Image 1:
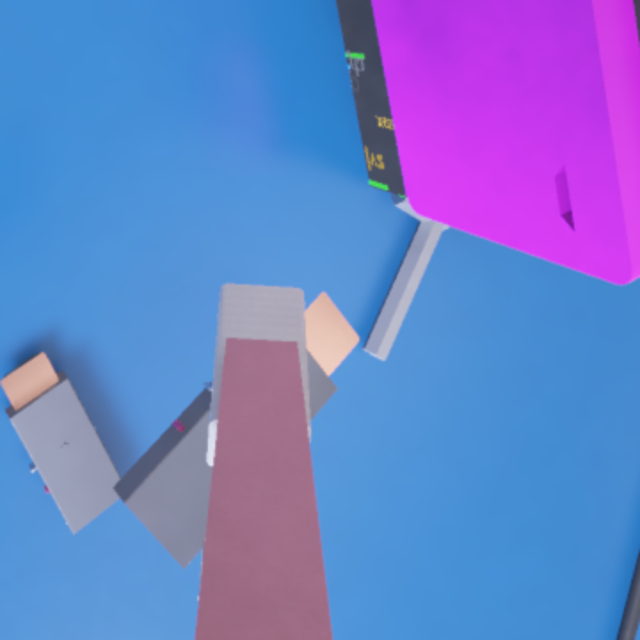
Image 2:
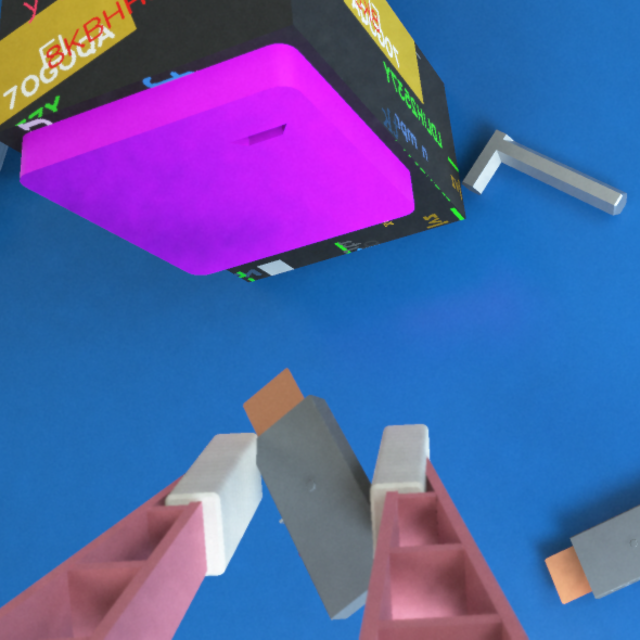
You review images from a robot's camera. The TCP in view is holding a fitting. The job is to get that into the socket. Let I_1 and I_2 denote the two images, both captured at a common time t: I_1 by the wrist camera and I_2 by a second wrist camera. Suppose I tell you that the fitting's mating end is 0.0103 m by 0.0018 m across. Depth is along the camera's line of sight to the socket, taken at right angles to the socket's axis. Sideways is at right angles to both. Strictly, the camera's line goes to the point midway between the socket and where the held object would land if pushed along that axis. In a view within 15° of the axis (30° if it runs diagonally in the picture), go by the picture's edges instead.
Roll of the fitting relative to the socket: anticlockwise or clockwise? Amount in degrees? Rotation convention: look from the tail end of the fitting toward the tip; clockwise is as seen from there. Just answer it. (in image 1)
anticlockwise, 4 degrees
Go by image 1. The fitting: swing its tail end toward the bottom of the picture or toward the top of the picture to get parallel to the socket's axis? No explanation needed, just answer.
up
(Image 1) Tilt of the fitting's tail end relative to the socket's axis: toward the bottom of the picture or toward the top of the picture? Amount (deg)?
down, 22 degrees
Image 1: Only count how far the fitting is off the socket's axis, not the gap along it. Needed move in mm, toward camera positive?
-2.7 mm
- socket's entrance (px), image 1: (563,197)
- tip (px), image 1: (339,313)
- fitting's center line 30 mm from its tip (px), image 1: (195,475)
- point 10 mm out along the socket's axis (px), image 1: (523,215)
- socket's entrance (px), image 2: (261,136)
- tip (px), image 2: (267,386)
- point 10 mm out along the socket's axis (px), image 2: (264,181)
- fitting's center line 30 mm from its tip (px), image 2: (347,540)
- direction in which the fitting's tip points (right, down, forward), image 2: [-0.52, -0.70, 0.49]
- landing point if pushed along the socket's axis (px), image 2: (253,129)
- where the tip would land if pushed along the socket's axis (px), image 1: (577,201)
